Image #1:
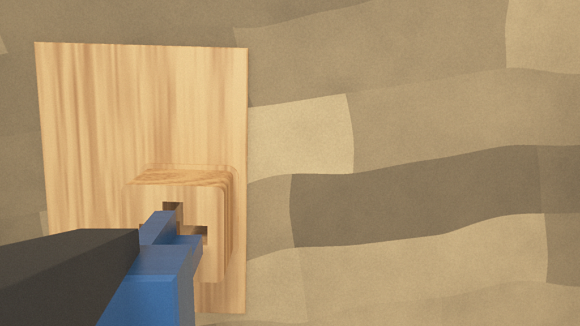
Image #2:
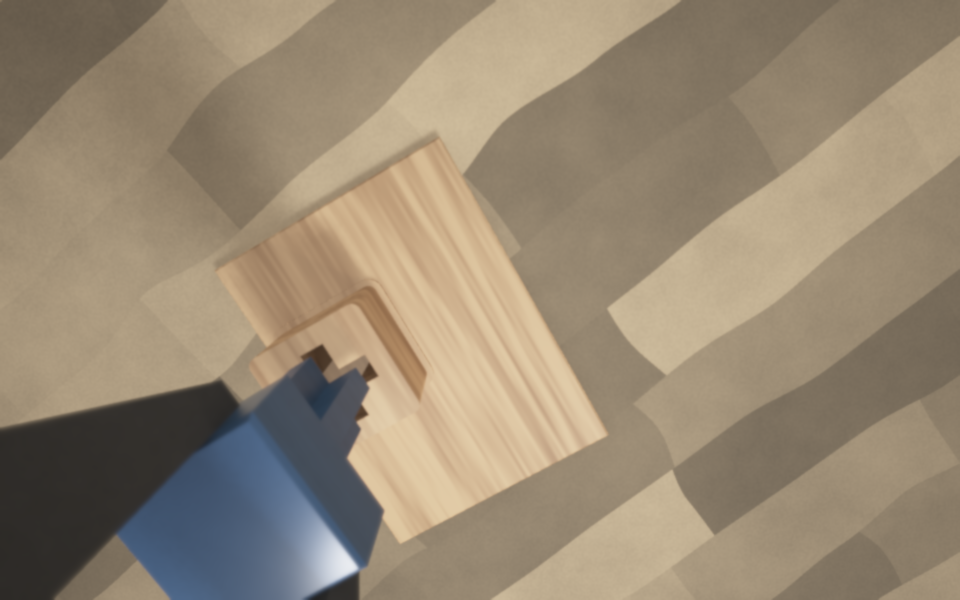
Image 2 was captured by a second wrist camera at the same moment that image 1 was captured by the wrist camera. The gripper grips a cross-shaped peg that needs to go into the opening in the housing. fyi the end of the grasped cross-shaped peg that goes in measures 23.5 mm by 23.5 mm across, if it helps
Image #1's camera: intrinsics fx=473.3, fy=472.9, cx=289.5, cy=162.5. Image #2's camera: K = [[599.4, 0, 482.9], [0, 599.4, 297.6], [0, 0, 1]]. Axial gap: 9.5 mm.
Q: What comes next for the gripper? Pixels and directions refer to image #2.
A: It's lined up and straight, so guide it straight in.
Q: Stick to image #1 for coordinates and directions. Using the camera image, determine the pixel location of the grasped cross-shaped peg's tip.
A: (167, 244)
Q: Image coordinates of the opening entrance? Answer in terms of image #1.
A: (173, 234)
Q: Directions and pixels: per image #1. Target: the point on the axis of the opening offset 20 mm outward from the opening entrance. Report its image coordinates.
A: (157, 257)
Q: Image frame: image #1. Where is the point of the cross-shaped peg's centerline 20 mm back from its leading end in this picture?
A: (151, 270)
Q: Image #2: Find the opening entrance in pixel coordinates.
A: (335, 386)
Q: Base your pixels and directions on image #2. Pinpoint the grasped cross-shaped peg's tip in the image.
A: (326, 399)
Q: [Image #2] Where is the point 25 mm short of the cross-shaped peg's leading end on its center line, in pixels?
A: (295, 443)
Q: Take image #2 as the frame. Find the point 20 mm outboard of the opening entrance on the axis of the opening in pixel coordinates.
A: (316, 415)
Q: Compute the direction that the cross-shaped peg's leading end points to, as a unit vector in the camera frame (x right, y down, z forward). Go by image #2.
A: [0.01, -0.23, 0.97]
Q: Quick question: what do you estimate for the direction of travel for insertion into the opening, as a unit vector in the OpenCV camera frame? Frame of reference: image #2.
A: [-0.01, -0.21, 0.98]
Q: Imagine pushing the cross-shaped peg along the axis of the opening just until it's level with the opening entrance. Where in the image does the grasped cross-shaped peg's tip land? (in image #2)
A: (334, 386)
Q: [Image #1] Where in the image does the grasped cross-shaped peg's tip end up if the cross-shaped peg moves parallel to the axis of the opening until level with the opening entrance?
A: (174, 234)
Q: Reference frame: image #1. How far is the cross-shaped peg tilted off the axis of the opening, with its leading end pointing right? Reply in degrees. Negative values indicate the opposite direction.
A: -2
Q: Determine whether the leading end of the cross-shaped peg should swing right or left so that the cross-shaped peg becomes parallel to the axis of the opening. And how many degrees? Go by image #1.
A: 2 degrees right
